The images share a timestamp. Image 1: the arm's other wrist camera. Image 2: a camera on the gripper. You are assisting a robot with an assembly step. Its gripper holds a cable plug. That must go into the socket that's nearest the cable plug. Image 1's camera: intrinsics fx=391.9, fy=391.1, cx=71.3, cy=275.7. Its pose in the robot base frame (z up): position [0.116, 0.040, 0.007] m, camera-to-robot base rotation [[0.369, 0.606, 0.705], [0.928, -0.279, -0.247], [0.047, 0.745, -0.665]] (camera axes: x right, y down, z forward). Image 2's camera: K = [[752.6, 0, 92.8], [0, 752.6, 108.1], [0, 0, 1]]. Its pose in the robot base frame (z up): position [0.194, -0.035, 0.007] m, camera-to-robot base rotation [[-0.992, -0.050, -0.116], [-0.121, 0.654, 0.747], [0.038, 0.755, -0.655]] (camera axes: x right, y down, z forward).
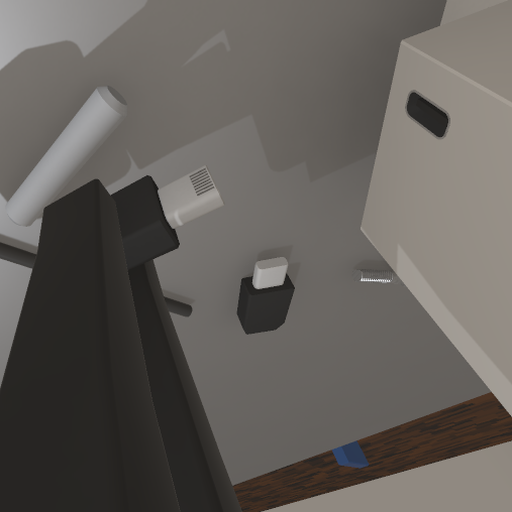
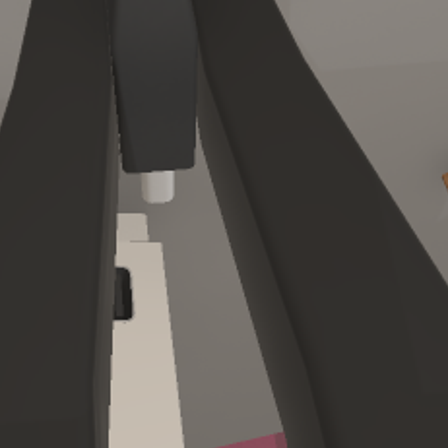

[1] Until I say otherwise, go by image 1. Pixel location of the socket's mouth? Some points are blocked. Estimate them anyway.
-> (426, 114)
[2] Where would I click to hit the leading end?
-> (215, 184)
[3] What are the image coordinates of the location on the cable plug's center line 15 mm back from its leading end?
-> (149, 217)
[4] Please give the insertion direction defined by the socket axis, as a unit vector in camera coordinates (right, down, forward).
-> [0.93, -0.28, -0.25]
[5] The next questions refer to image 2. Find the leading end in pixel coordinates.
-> (155, 174)
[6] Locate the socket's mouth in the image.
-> (119, 293)
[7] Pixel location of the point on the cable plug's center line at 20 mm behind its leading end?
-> (151, 81)
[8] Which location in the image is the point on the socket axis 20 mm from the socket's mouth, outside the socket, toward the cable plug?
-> (136, 235)
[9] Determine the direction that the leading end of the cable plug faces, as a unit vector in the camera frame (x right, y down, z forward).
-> [0.09, 0.66, 0.75]
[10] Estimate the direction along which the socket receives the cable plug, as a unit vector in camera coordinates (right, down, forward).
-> [-0.12, 0.65, 0.75]
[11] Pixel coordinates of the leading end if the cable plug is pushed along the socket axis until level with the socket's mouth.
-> (118, 293)
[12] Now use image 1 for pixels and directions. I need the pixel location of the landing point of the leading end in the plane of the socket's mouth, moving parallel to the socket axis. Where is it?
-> (426, 114)
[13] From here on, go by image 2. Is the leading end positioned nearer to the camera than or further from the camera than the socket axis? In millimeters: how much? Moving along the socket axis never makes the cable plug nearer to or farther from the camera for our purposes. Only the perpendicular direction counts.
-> 0 mm
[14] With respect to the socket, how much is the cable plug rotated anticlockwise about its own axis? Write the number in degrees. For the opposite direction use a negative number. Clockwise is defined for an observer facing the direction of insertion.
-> 0.0
